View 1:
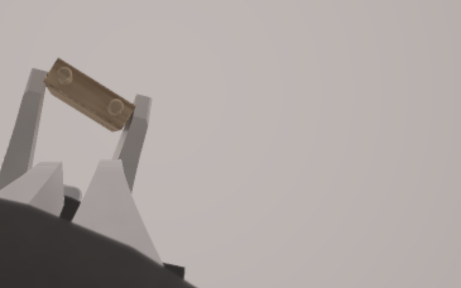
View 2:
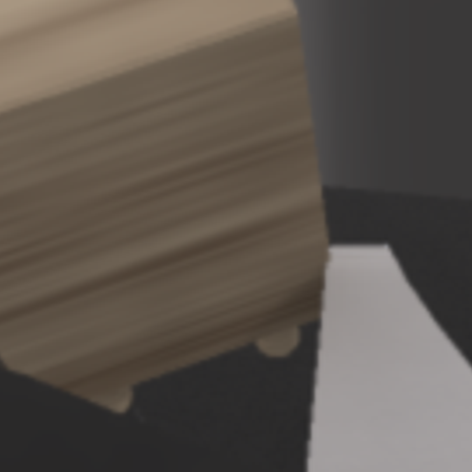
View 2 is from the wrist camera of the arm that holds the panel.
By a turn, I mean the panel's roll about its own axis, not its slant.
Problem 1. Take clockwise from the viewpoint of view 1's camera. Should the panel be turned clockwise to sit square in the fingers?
No
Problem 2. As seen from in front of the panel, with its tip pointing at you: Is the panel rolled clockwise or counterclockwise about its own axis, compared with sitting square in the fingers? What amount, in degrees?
Clockwise, 18°
